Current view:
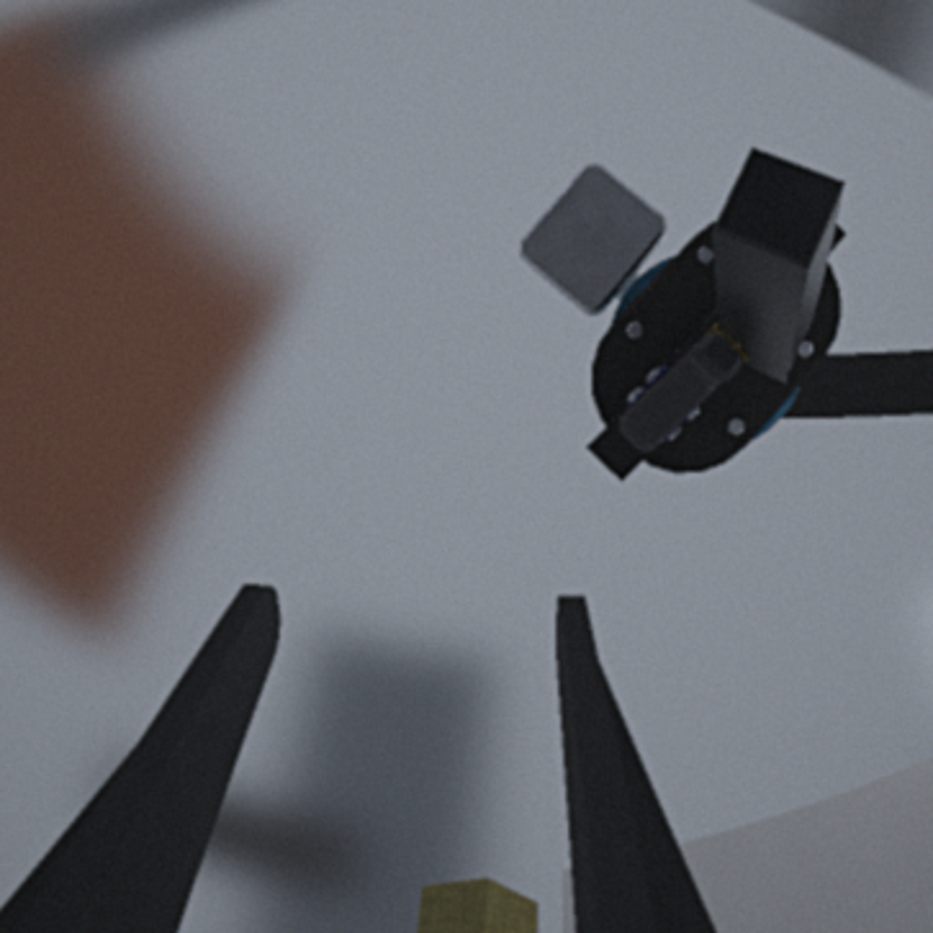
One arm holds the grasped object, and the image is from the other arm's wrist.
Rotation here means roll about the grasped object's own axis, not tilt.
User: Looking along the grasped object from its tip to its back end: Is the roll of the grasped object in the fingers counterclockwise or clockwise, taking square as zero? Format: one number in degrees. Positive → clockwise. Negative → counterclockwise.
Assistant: -17
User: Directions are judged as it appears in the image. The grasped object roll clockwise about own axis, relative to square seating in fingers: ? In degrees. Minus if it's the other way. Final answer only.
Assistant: -17
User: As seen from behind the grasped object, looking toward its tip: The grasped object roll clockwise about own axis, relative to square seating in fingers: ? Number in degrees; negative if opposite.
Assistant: +17
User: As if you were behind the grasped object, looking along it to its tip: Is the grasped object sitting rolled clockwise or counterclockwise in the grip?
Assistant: clockwise
